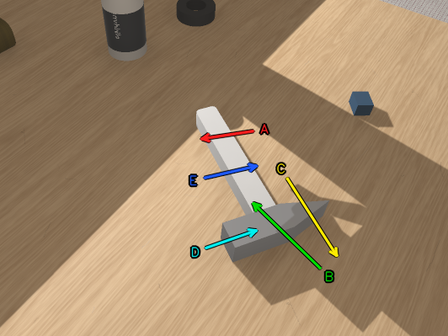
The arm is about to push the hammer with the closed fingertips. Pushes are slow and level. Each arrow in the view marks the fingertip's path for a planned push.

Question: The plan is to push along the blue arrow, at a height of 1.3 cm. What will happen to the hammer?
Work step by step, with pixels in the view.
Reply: The push goes from (204, 177) to (256, 166).
In the view, it goes mostly right.
The center of mass is at (265, 221).
The push's line passes above the center of mass.
Pushing right, above the center of mass, turns it clockwise.
Answer: It slides, and turns clockwise by about 30° (seen from above).
